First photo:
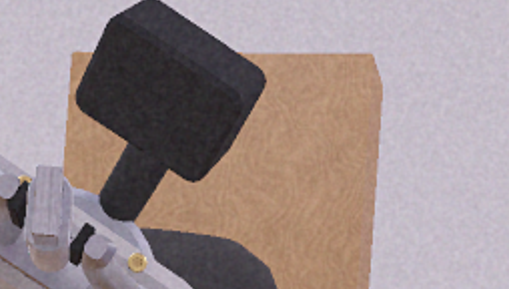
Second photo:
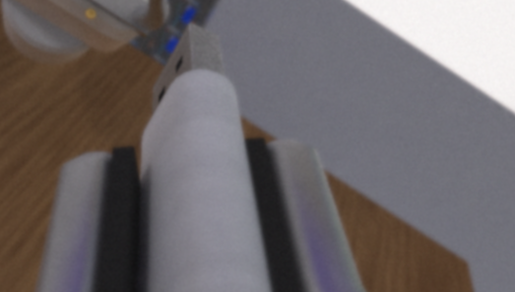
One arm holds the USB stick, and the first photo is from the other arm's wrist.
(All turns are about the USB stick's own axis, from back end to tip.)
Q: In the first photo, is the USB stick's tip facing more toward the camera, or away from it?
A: toward
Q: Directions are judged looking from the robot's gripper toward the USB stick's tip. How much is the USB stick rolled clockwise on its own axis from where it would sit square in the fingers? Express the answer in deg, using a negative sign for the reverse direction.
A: 29.3
